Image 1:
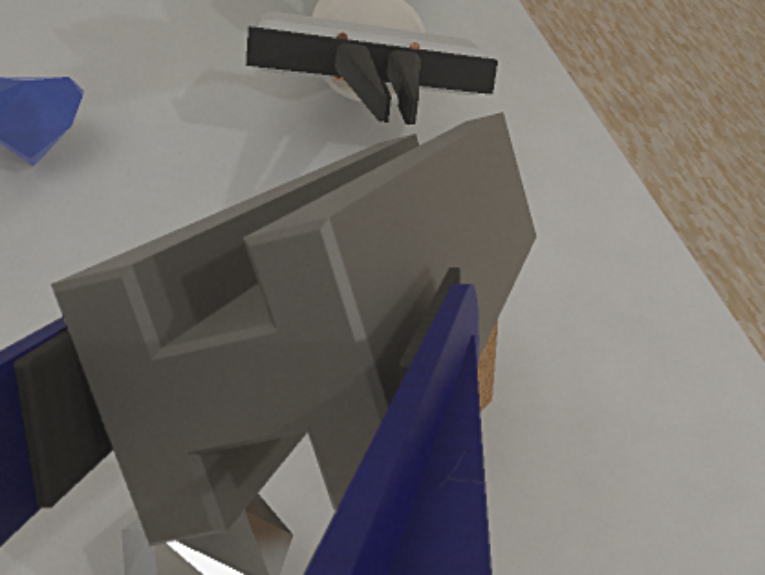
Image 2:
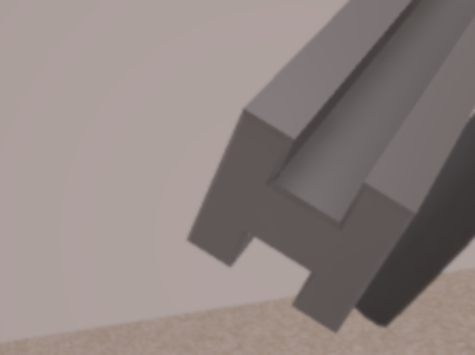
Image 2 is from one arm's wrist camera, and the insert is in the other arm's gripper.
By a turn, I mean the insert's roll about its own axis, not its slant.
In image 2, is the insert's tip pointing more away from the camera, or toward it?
toward
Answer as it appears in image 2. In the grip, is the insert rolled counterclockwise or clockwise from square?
clockwise
